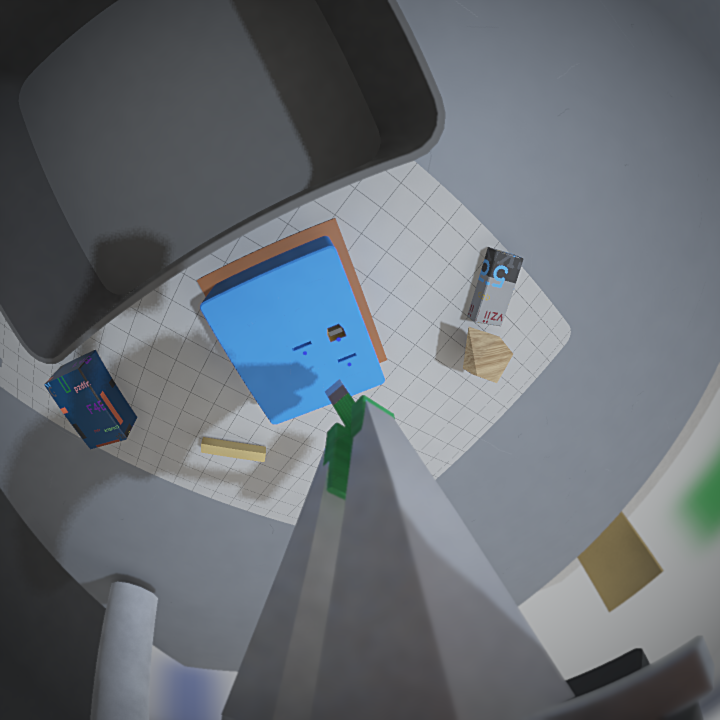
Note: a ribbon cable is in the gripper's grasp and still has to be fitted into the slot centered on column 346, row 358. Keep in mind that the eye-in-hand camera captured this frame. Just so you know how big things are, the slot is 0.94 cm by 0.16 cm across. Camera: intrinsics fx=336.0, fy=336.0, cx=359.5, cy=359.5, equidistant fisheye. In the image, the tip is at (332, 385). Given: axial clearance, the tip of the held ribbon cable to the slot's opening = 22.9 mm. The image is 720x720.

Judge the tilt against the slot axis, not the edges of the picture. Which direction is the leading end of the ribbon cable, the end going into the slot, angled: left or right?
left
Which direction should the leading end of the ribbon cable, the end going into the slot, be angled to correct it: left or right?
right
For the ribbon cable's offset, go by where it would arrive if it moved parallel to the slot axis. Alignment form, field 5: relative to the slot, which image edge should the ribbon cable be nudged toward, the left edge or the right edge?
Right edge
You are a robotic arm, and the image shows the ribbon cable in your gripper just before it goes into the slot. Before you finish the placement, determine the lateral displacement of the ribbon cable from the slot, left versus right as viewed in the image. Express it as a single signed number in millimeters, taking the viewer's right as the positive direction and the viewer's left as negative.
-9.3 mm
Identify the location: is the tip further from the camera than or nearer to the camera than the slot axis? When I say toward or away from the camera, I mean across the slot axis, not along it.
nearer
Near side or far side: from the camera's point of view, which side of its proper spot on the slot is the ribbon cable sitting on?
Near side
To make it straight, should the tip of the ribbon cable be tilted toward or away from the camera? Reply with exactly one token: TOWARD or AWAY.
AWAY
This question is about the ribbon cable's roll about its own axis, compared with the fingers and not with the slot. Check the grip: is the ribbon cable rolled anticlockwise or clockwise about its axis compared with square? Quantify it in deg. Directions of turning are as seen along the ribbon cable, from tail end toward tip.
clockwise, 20°
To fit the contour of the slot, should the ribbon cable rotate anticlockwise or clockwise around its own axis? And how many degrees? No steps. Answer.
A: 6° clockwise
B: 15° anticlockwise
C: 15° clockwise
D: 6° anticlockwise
C
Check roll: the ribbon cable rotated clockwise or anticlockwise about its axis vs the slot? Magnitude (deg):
anticlockwise, 15°
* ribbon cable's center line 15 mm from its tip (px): (345, 406)
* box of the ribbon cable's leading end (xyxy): [324, 378, 340, 392]
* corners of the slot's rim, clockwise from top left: (337, 360), (355, 353), (356, 355), (338, 362)
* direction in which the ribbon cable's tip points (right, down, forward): [-0.41, -0.50, 0.76]
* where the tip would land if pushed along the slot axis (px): (327, 359)
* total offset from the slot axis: 9.5 mm
